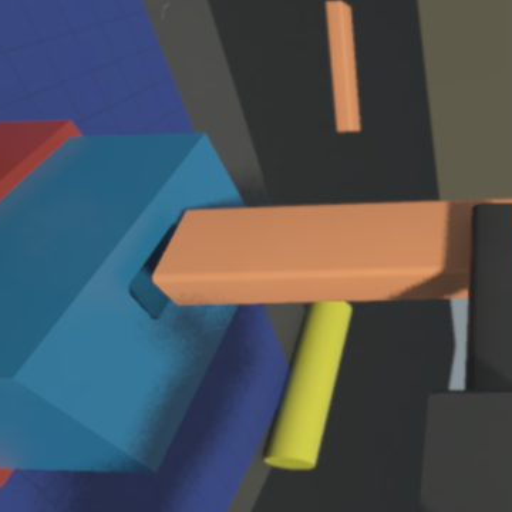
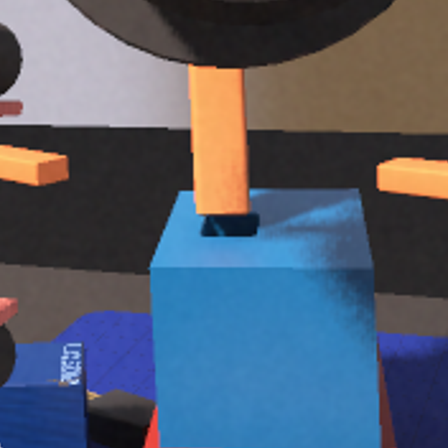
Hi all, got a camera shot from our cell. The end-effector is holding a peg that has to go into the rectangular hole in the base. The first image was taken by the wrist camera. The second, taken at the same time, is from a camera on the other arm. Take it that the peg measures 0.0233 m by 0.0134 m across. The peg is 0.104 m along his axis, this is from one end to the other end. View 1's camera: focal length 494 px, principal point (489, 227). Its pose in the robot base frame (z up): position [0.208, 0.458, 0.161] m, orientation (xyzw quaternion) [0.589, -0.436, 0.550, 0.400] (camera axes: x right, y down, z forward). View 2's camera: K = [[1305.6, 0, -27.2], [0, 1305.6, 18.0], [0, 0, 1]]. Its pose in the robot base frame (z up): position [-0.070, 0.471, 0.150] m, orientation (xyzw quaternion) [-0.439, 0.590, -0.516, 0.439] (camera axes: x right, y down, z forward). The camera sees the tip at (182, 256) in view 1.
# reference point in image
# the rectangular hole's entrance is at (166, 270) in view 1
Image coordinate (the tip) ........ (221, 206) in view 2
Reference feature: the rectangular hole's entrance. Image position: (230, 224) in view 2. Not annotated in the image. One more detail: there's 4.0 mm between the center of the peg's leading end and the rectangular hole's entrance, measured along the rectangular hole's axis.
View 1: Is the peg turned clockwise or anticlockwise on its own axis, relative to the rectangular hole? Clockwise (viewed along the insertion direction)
Anticlockwise
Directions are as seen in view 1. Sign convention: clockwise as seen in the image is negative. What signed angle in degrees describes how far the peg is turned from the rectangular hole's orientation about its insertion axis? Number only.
5.6
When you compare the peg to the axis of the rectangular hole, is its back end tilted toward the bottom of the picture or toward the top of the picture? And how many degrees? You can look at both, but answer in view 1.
1.4 deg up
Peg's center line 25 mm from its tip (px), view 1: (274, 253)
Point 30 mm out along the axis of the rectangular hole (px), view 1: (276, 269)
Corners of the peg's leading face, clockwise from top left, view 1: (186, 210), (208, 237), (177, 304), (150, 278)
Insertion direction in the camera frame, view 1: [-1.00, 0.01, 0.07]
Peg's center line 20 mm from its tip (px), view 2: (218, 129)
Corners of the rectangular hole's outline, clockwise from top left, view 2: (206, 213), (259, 213), (256, 236), (200, 236)
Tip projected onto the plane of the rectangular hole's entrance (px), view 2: (222, 221)
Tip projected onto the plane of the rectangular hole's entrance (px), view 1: (168, 256)
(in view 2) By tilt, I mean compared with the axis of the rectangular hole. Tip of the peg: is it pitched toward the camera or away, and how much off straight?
Toward, 1.9°
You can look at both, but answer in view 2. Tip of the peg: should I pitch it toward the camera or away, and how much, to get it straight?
Away, 1.9°
